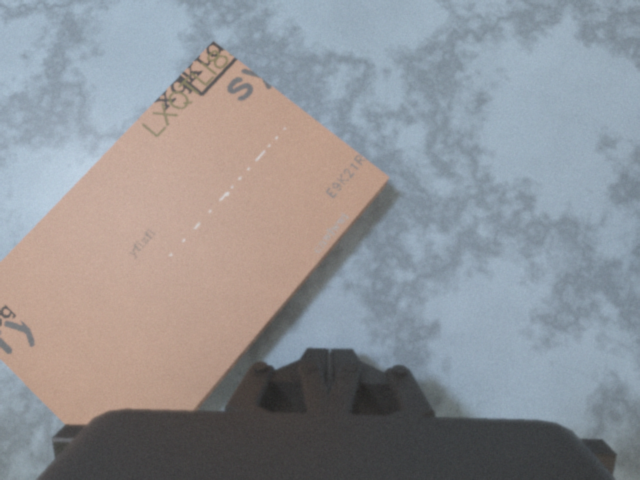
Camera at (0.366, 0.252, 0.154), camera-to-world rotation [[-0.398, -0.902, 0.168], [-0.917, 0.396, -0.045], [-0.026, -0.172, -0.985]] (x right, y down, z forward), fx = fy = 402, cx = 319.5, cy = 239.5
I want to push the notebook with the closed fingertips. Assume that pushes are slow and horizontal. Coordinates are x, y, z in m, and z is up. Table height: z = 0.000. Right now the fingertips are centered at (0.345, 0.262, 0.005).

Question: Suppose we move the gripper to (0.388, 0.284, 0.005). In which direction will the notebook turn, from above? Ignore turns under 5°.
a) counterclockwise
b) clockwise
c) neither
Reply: c

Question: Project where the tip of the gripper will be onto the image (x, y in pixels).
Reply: (228, 290)

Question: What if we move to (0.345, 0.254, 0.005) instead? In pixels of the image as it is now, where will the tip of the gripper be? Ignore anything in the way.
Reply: (351, 367)
